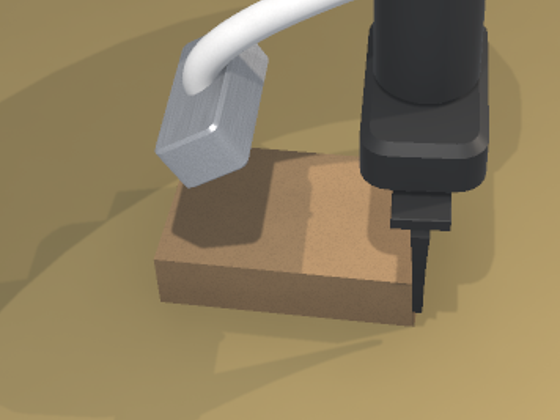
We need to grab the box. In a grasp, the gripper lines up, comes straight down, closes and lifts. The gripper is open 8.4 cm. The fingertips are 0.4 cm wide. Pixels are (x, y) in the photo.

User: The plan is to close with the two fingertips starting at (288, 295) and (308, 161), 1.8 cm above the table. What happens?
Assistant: It's held firmly, and lifts cleanly.
